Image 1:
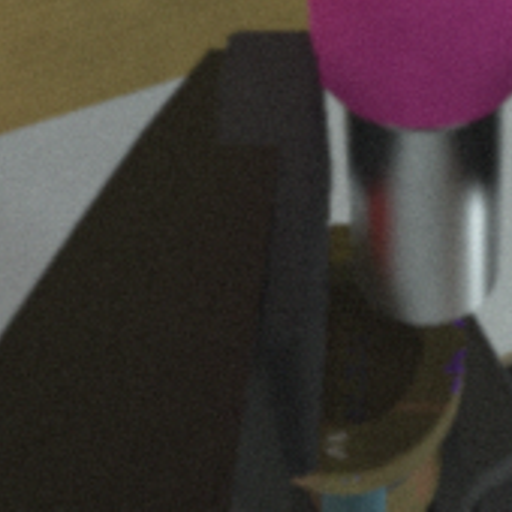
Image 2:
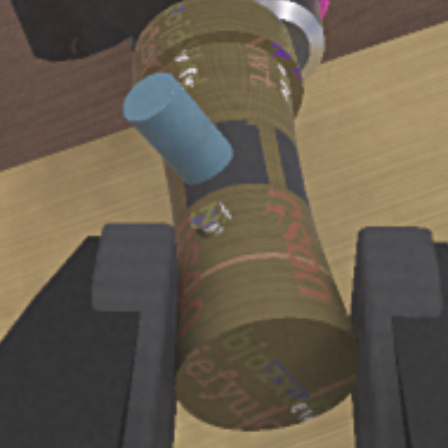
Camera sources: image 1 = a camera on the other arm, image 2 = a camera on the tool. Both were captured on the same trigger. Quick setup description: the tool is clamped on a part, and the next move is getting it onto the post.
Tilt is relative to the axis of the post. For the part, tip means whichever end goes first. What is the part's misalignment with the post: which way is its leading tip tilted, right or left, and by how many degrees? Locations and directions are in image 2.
Left, 11 degrees
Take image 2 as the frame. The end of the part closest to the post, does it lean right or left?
It leans left.
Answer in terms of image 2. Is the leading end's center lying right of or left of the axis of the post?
Left
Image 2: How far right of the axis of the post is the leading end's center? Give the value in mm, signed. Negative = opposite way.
-8.5
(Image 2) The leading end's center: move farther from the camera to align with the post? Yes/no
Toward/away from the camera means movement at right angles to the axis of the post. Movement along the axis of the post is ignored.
No
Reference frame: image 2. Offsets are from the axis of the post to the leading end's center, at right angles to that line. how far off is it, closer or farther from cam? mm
farther, 0.8 mm
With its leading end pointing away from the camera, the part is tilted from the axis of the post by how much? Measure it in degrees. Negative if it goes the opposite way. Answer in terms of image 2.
-17
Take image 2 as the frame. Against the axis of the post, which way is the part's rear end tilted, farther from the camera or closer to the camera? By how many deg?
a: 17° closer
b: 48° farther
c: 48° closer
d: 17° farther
d
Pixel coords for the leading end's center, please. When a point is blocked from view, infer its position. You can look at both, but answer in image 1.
(343, 341)
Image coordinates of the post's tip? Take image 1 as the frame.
(426, 274)
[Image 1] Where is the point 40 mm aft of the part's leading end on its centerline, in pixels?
(362, 439)
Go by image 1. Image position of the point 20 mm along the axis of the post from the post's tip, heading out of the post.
(429, 406)
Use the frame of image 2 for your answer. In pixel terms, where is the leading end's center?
(213, 60)
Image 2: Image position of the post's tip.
(276, 50)
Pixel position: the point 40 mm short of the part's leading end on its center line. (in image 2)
(256, 300)
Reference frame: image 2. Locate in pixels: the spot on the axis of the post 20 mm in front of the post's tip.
(277, 108)
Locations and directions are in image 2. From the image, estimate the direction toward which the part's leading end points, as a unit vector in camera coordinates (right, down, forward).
[-0.12, -0.63, 0.77]
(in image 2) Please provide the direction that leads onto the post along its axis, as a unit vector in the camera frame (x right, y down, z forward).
[0.05, -0.37, 0.93]
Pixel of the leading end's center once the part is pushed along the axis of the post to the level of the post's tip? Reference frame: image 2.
(214, 50)
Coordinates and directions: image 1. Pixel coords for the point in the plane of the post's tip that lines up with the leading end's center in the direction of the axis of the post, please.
(341, 314)
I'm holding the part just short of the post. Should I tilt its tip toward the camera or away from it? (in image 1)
Away from the camera.
